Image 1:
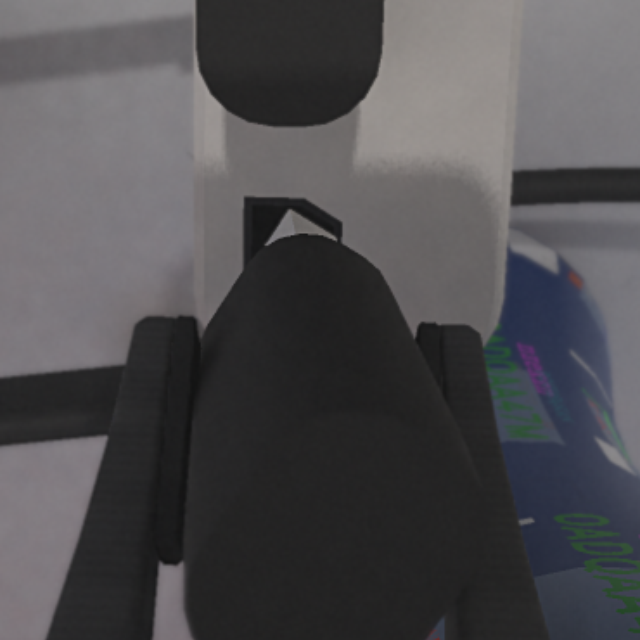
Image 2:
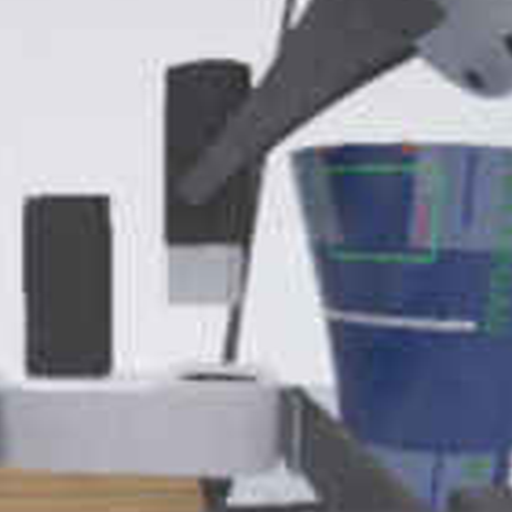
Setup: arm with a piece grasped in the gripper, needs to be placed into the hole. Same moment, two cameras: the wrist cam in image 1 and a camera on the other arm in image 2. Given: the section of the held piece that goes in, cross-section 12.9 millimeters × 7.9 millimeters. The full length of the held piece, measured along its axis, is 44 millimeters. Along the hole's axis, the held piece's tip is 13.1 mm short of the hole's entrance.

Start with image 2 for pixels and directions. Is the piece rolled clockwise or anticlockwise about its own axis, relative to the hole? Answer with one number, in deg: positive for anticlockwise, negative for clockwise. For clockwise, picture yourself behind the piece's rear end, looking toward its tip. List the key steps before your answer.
Across its tip, its midline runs from (179, 305) to (238, 305)
Matched to the hole, that would run from (172, 305) to (244, 305)
So it's rolled about 32° clockwise
Answer: -32
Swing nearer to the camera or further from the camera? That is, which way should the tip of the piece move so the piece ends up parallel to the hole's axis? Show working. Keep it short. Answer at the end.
If it were straight, the piece would be seen about 86° from end-on
It's seen about 91° from end-on
Its rear end leans 91 - 86 = 5° further from the camera, so its tip points nearer to the camera
Answer: Further
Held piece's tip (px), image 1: (287, 292)
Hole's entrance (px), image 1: (291, 270)
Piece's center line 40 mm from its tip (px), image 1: (328, 525)
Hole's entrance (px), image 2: (218, 377)
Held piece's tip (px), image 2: (208, 305)
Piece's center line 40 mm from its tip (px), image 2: (208, 88)
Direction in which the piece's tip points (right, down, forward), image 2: [0.00, 0.99, 0.12]
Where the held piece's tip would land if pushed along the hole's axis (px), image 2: (207, 377)
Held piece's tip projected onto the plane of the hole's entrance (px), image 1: (290, 251)
